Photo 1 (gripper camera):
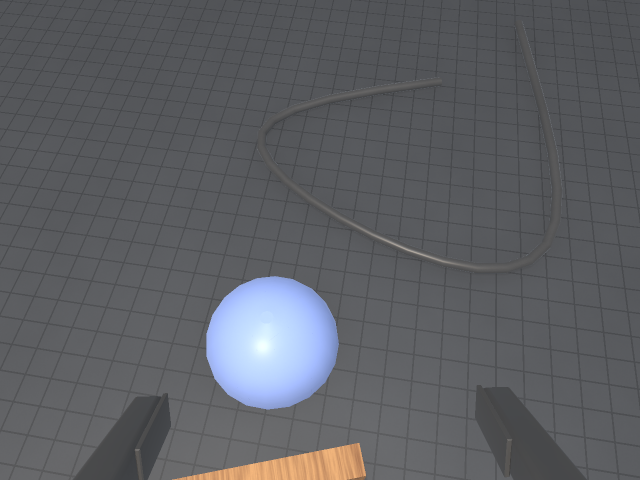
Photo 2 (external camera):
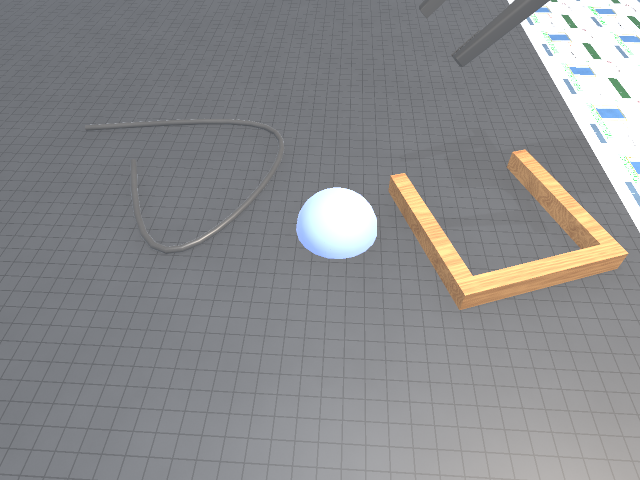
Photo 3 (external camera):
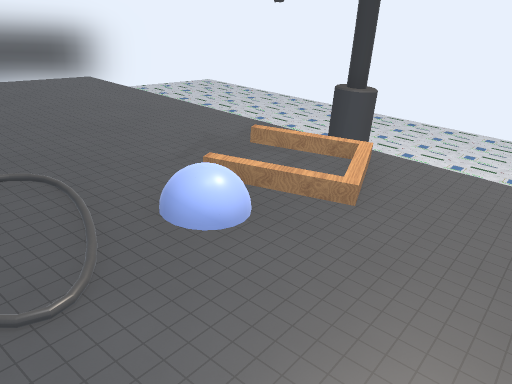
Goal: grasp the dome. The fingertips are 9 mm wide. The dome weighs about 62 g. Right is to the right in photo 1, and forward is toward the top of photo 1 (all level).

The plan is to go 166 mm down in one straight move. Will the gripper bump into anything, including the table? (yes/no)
yes
